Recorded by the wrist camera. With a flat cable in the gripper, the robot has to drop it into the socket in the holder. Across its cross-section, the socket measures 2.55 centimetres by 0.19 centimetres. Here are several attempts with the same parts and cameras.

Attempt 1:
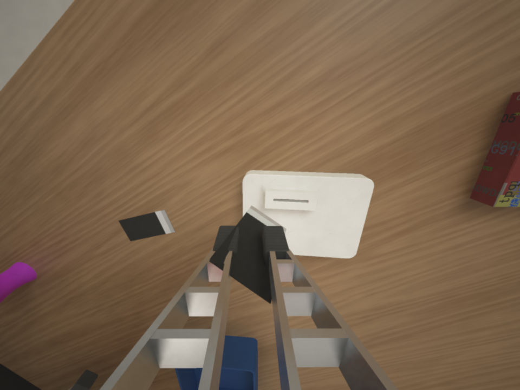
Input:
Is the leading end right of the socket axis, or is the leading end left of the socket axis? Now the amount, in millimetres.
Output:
15 mm left

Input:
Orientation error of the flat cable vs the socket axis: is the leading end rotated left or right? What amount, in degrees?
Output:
9° right
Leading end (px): (268,217)
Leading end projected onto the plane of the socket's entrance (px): (269,198)
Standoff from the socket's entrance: 31 mm

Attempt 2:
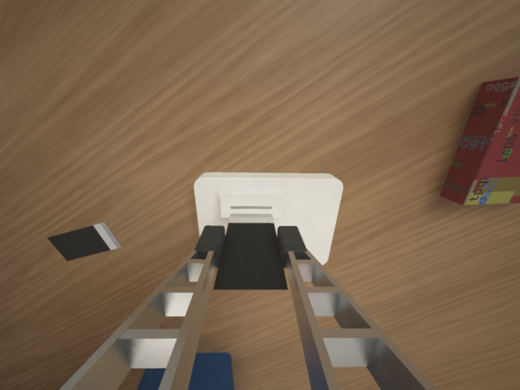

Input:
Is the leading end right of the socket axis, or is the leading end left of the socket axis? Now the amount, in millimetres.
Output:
0 mm

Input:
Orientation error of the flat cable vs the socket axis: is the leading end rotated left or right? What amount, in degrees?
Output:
0°
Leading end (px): (251,214)
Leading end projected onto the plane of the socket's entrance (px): (251,208)
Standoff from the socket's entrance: 8 mm

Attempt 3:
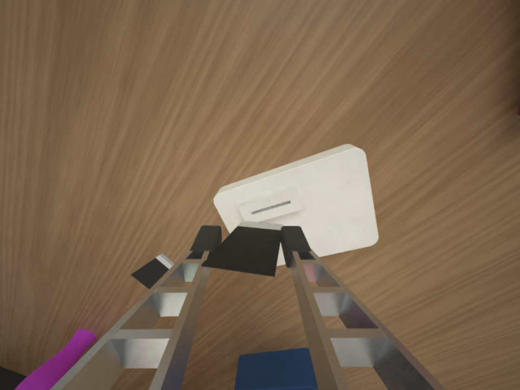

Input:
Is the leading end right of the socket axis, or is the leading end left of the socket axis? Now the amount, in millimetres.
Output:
4 mm left

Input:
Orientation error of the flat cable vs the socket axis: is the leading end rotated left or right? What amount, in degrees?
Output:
7° right
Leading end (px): (262,223)
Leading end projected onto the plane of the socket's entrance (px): (263,215)
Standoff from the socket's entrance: 9 mm

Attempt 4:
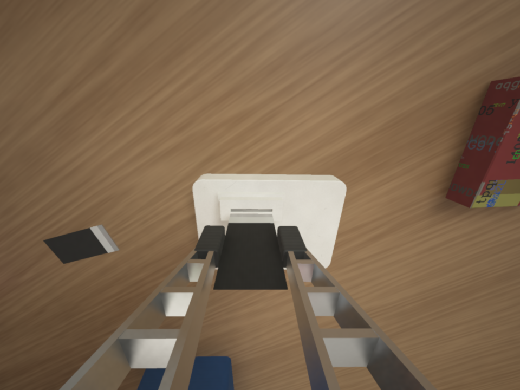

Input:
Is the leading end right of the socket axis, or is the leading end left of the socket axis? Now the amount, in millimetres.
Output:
0 mm

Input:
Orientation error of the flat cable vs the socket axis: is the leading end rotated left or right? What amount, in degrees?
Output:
0°
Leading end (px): (251,214)
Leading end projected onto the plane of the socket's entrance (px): (251,210)
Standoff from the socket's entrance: 5 mm

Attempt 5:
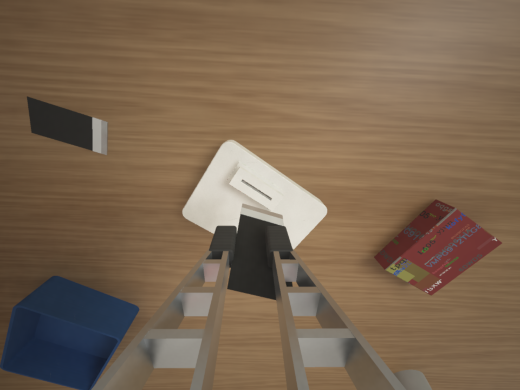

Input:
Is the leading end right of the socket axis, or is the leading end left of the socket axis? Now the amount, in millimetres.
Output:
2 mm right

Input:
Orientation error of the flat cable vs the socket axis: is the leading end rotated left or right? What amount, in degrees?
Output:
4° right
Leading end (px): (262,209)
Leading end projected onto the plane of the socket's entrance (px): (260,192)
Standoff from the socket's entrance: 26 mm

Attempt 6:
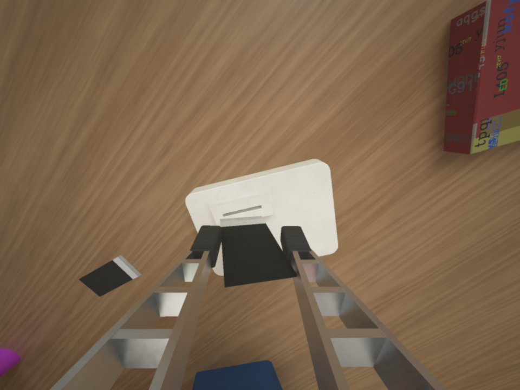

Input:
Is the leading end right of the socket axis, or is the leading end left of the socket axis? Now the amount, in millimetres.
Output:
0 mm

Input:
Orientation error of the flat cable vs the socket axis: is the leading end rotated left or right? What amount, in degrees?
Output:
11° left
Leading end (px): (241,218)
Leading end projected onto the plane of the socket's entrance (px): (242,210)
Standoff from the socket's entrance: 10 mm

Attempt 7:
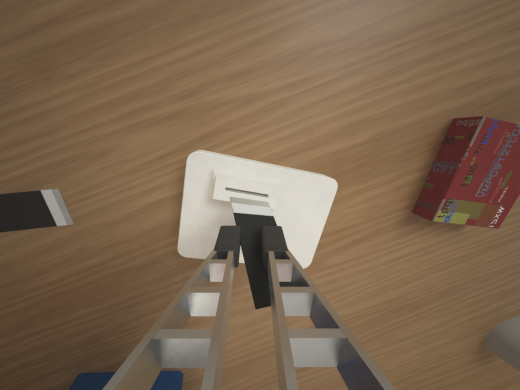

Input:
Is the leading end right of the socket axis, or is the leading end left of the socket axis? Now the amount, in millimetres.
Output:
0 mm

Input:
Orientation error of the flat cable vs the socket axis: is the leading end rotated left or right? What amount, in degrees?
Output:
1° left
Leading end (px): (250,199)
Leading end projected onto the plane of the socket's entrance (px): (248,195)
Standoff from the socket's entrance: 7 mm

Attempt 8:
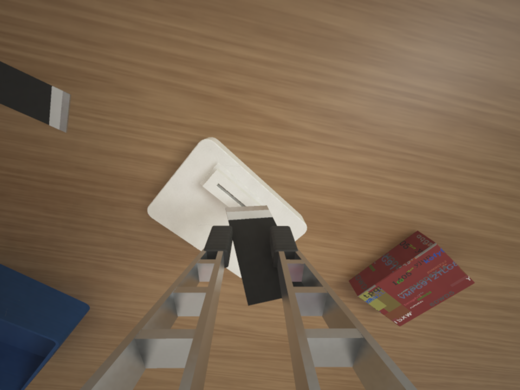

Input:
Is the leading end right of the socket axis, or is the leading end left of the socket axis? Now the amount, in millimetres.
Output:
9 mm right

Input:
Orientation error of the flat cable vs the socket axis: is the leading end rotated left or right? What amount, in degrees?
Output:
17° left
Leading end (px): (246,206)
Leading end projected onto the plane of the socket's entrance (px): (247,197)
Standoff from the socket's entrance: 14 mm
